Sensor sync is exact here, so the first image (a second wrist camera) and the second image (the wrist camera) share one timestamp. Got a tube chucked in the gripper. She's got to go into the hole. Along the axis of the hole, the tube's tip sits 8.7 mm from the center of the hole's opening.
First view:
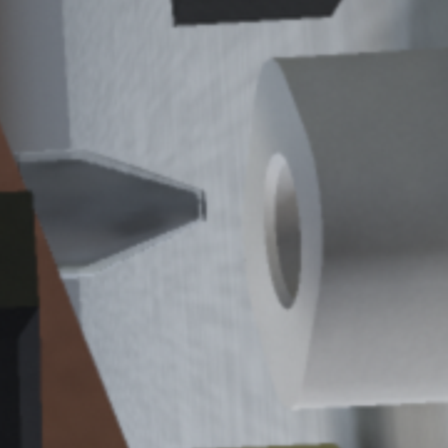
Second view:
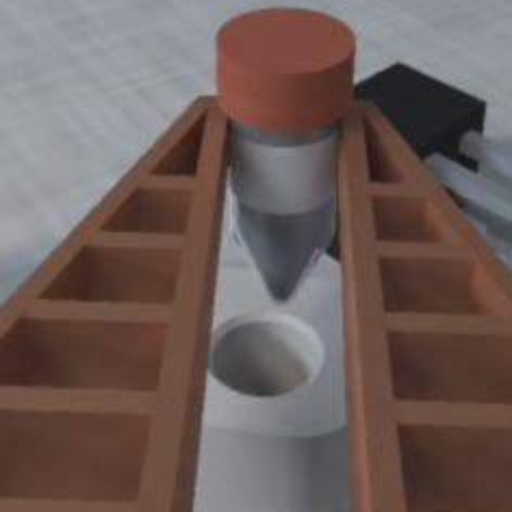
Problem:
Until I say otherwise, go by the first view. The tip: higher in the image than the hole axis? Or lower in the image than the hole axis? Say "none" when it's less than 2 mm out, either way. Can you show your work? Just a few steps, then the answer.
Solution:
Tip at [203, 205], hole at [281, 231]
Gap along the axis ≈ 8.7 mm
Pushed straight in, it lands at [277, 201]
Its miss has a component of 29.5 px up in the image
Scale that way ≈ 8.46 px/mm
Offset = 29.5 / 8.46 = 3.5 mm
Answer: higher

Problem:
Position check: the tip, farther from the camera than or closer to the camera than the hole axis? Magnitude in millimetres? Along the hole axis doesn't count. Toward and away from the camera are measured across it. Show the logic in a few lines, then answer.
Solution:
The first view: tip at [203, 205], hole at [281, 231]
The second view: tip at [281, 297], hole at [264, 352]
Let g be the gap along the axis, d the offset away from the first view's camera, and s the offset downward in the first view
s ≈ -3.5 mm
In the first view it looks 8.7 mm out along the axis: 0.97 g + 0.22 d = 8.7
In the second view it looks 2.5 mm across the axis (right is positive): -0.51 d - 0.86 s = 2.5
Solving: g = 8.7 mm, d = 1.0 mm
Answer: farther, 1.0 mm
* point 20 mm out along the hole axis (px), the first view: [111, 240]
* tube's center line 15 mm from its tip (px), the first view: [77, 213]
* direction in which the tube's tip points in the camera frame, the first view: [1.00, -0.06, -0.03]
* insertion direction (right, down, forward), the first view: [1.00, -0.06, -0.03]
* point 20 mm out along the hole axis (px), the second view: [265, 250]
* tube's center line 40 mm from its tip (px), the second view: [285, 68]
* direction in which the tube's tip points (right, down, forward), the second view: [-0.01, 0.85, 0.53]
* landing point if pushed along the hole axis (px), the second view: [280, 340]
